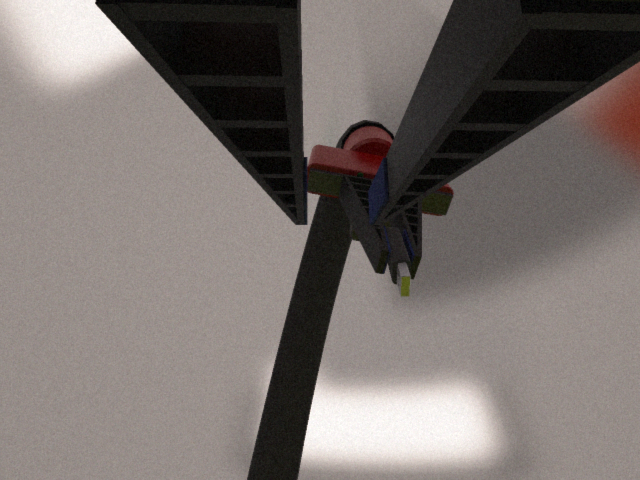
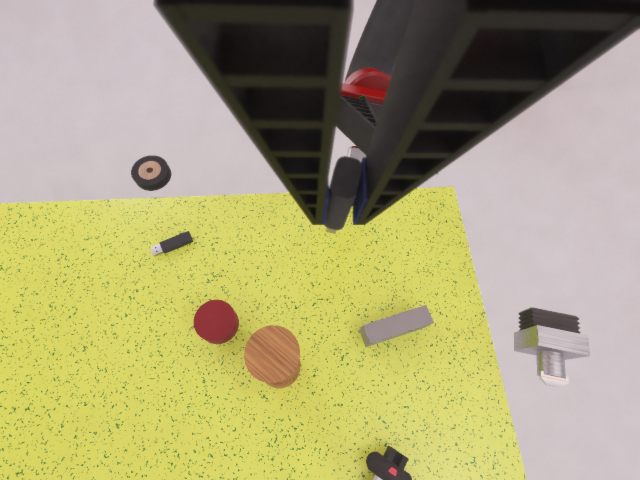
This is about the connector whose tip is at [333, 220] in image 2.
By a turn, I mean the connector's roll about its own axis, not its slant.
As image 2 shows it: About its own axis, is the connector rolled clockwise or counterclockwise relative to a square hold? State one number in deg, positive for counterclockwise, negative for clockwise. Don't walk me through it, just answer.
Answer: -14
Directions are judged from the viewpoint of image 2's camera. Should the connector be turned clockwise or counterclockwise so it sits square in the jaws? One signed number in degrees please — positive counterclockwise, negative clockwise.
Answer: +14
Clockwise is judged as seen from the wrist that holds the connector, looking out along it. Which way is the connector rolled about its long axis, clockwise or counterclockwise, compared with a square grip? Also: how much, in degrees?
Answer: Clockwise, 14°
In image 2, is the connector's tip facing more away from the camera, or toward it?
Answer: Away
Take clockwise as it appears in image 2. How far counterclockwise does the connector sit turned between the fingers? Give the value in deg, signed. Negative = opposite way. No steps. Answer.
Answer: -14
